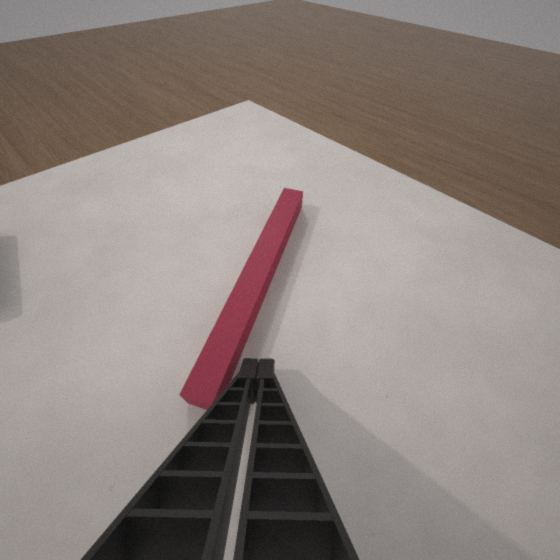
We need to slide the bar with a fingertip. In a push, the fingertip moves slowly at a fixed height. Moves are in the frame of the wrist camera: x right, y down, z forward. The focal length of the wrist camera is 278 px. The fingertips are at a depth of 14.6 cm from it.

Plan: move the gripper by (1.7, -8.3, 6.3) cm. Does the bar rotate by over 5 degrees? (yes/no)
no
